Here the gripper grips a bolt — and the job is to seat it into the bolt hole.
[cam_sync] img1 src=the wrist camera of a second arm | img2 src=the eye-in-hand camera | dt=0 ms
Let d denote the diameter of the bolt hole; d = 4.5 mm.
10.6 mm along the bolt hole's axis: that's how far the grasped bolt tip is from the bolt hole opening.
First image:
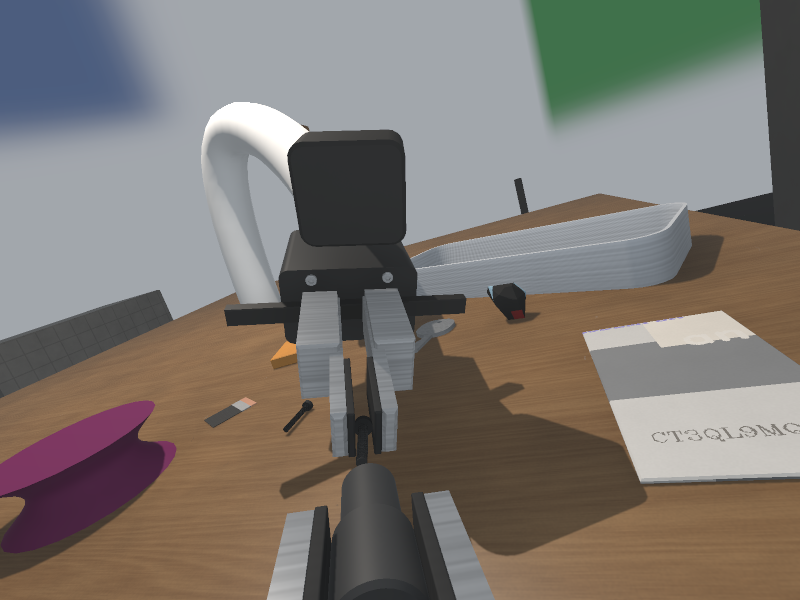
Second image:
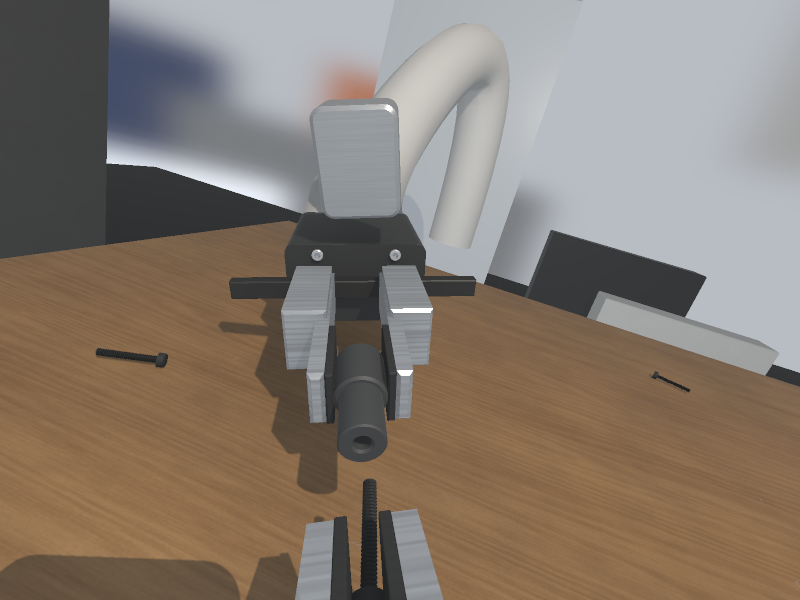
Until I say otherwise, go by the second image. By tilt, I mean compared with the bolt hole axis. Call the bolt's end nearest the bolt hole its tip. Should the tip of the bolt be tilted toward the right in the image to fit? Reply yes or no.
no

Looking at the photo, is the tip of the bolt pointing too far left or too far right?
It's pointing too far right.

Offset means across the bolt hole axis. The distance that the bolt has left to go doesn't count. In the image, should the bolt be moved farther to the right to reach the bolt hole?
No
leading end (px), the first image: (361, 463)
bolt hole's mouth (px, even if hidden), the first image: (368, 487)
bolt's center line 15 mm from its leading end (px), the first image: (362, 437)
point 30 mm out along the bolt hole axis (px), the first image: (363, 428)
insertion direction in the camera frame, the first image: [0.13, 0.12, -0.98]
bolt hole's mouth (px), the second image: (362, 444)
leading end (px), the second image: (369, 482)
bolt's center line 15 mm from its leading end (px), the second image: (369, 555)
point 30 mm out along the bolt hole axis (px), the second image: (367, 580)
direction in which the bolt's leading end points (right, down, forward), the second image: [-0.06, -0.46, 0.89]
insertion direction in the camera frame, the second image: [-0.11, -0.43, 0.89]
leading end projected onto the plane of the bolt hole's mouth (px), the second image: (367, 444)
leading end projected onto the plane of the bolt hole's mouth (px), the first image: (363, 488)

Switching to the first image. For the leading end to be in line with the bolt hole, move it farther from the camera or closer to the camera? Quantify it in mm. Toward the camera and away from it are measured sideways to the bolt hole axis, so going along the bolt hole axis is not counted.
0.0 mm

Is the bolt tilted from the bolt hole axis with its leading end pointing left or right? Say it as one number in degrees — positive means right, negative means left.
-2.9

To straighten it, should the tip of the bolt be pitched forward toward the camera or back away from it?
The tip should be pitched back away from the camera.

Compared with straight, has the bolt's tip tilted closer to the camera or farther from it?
Closer to the camera.
